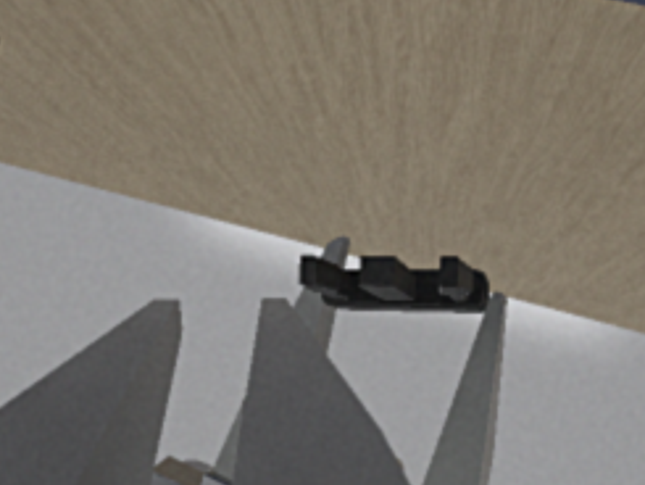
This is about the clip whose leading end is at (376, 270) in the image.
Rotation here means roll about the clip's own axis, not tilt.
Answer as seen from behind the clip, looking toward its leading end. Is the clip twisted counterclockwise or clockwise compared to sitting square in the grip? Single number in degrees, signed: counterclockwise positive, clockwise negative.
-19
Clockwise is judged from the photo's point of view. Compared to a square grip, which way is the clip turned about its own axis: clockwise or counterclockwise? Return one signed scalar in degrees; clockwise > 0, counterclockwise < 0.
-19
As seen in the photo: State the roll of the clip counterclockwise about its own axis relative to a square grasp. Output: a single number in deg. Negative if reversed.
19
